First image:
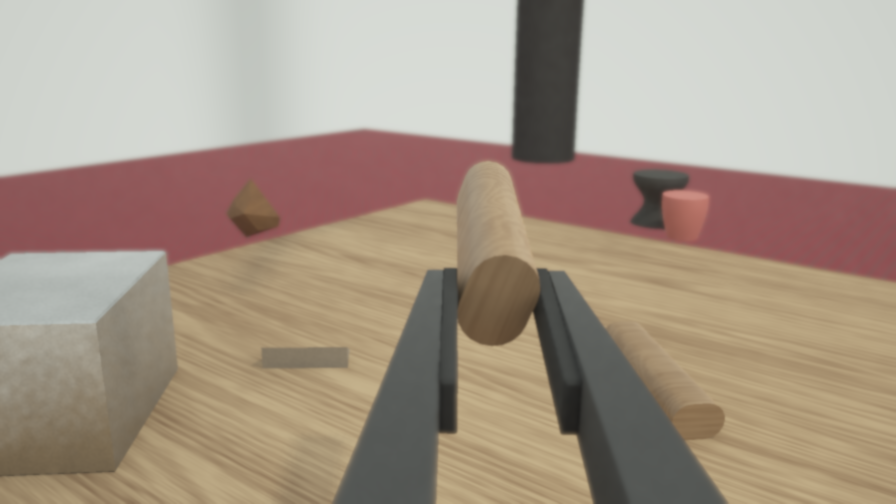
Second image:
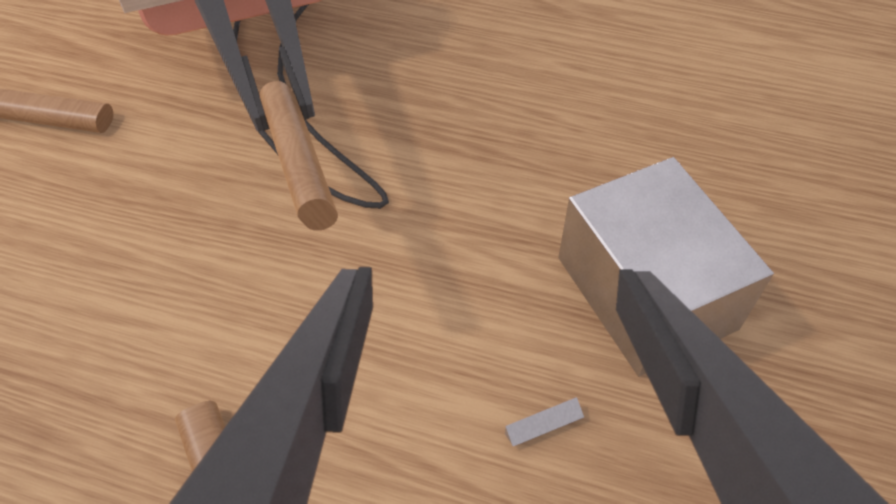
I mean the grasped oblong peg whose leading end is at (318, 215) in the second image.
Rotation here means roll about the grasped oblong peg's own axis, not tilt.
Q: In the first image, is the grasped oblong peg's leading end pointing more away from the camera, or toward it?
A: Away

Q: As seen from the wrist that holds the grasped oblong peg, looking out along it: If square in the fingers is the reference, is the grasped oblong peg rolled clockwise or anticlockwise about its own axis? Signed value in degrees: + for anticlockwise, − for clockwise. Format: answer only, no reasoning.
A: -20

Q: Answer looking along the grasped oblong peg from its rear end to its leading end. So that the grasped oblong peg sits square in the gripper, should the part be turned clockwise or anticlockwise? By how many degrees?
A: 20° anticlockwise

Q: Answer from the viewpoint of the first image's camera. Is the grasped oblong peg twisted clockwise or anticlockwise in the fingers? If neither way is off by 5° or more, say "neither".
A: Clockwise

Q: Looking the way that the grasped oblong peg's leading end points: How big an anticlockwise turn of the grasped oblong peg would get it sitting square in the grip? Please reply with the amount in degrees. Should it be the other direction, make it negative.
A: 20
